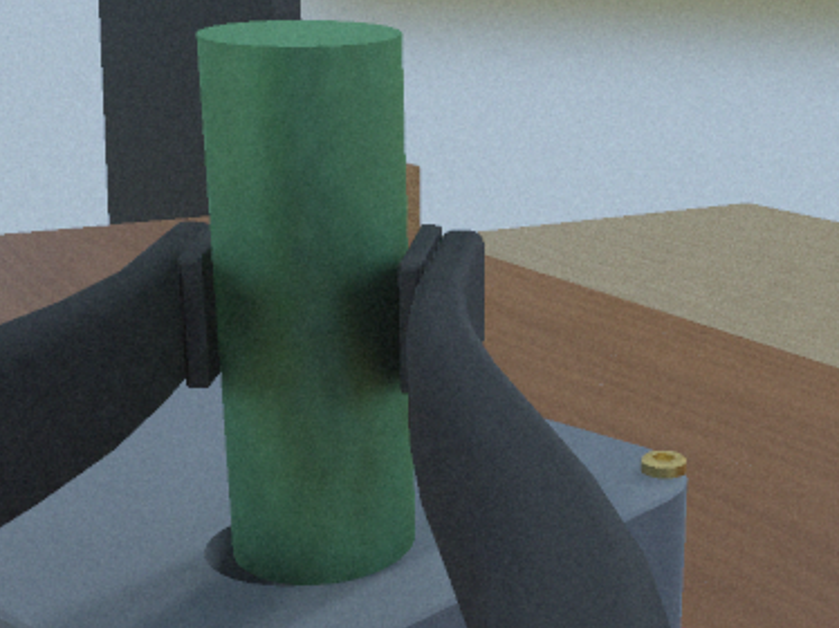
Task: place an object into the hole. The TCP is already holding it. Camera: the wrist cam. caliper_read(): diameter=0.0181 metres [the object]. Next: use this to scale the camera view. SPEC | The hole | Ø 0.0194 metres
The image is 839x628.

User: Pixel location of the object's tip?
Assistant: (325, 539)
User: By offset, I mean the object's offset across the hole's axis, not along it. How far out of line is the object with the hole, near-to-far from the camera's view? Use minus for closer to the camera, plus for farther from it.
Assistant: -1.1 mm
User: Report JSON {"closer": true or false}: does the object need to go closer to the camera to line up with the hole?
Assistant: {"closer": false}
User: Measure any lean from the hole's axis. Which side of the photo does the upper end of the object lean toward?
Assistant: The left.
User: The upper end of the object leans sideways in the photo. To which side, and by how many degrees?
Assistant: Left, 2°
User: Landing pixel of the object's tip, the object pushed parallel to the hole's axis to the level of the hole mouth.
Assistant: (325, 547)
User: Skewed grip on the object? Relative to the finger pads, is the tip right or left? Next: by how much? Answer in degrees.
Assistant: 0 deg
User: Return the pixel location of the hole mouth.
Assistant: (303, 544)
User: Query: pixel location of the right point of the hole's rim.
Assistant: (399, 538)
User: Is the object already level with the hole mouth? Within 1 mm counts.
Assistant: Yes
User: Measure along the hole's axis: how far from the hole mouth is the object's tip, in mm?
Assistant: 0.9 mm
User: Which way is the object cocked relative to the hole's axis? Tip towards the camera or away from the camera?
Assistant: Away
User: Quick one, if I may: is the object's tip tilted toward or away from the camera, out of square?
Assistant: Away
